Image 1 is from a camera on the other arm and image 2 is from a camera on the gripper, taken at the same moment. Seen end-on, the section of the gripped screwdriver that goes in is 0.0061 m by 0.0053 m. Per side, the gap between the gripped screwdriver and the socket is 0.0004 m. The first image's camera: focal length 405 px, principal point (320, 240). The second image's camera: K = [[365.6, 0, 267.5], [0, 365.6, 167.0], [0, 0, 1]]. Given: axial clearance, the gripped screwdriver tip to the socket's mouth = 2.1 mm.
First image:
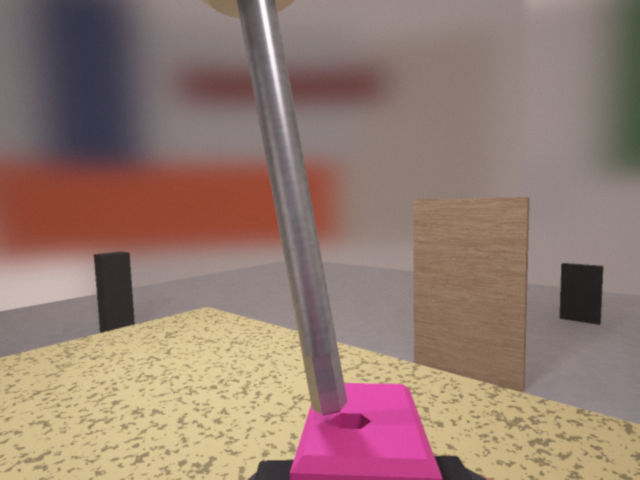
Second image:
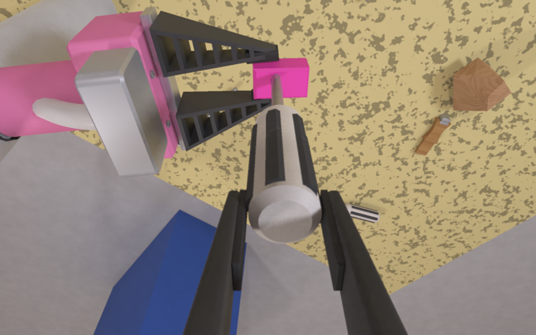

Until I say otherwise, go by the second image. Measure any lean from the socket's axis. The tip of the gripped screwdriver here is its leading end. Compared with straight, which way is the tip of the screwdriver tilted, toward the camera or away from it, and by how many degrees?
Away from the camera, 10°

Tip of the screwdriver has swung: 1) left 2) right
2

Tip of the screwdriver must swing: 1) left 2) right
1

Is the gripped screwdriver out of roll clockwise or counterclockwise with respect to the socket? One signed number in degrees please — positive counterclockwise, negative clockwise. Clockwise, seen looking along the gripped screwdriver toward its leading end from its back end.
9

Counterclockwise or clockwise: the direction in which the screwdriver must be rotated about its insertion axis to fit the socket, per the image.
clockwise

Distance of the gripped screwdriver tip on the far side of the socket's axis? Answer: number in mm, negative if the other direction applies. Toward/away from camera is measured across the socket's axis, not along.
-3

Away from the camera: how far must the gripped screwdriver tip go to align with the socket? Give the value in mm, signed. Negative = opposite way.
3
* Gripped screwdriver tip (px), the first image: (330, 407)
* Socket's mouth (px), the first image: (350, 420)
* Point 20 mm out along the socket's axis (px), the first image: (348, 300)
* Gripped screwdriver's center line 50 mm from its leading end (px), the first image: (276, 111)
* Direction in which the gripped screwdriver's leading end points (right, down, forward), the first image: [0.18, 0.98, 0.04]
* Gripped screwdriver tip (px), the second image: (276, 78)
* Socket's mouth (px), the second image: (275, 81)
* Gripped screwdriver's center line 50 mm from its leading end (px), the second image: (278, 108)
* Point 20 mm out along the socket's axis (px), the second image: (278, 97)
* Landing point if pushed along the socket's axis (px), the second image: (275, 76)
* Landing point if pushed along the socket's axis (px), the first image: (330, 420)
